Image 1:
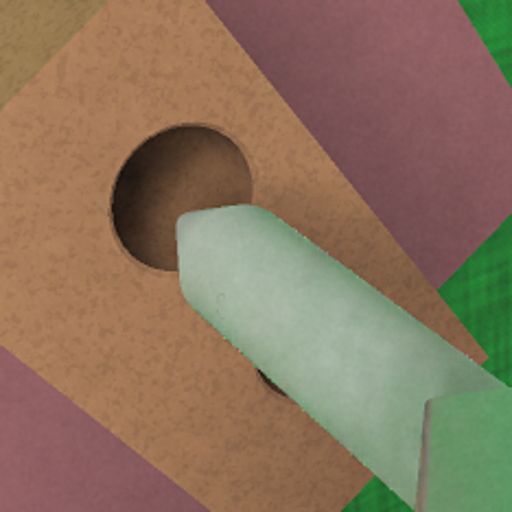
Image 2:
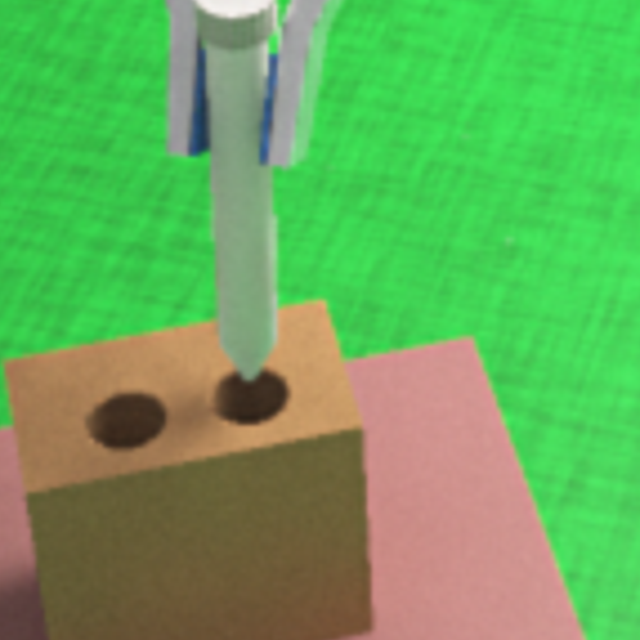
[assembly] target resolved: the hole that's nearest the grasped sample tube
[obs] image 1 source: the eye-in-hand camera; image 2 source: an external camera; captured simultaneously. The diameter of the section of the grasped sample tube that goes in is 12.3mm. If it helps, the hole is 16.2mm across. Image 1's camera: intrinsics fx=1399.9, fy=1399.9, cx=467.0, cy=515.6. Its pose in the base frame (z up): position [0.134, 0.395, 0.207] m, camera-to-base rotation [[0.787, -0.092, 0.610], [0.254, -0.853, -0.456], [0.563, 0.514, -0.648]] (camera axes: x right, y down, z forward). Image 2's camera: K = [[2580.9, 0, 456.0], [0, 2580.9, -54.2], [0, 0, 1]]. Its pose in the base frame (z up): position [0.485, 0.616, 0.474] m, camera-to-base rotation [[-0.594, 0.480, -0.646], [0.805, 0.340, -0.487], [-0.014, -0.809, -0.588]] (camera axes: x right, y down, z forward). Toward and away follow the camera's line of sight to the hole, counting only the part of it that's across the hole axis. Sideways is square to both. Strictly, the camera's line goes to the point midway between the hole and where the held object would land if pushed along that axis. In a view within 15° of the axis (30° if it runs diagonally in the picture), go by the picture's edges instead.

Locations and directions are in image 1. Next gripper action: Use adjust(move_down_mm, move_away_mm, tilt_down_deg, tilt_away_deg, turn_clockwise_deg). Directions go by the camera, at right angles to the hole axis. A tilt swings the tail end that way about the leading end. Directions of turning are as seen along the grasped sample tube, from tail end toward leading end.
adjust(-1.7, 0.7, 1, 2, 0)
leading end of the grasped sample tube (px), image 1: (189, 225)
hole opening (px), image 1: (186, 202)
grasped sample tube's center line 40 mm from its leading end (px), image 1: (390, 390)
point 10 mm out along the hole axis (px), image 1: (229, 238)
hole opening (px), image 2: (249, 395)
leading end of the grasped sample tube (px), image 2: (249, 374)
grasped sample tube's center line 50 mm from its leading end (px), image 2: (242, 197)
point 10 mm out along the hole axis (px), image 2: (246, 361)
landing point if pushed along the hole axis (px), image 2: (250, 389)
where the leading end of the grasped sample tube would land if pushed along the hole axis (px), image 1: (172, 210)

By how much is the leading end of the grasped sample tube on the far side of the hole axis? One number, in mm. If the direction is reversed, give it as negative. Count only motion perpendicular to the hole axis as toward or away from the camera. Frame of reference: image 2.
2

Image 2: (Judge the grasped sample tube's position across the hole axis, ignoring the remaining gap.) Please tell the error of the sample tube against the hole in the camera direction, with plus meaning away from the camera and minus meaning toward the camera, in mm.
+2 mm
